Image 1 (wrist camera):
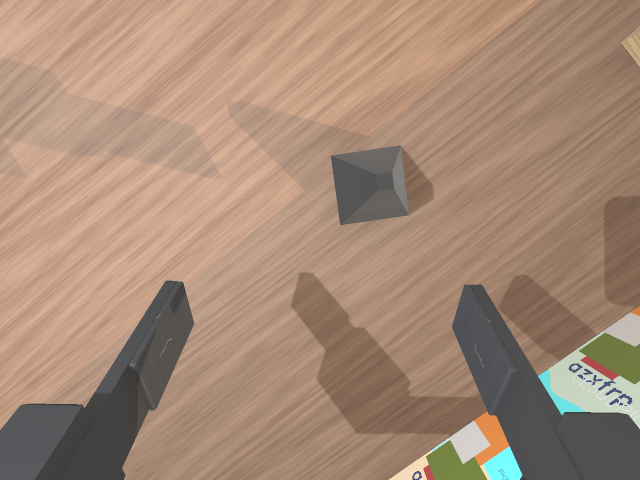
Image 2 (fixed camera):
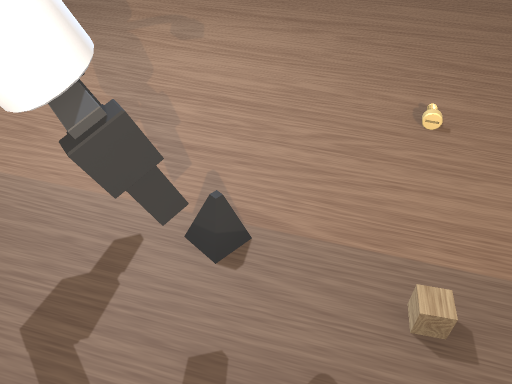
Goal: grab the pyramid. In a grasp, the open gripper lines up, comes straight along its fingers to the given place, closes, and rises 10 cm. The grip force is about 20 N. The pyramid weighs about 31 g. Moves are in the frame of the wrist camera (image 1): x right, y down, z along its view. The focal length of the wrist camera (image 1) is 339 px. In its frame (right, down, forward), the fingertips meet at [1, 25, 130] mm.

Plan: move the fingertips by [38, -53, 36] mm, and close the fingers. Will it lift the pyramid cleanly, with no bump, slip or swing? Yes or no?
Yes

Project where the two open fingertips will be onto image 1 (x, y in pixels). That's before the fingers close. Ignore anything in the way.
[293, 181] and [504, 183]

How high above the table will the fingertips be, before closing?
35 mm
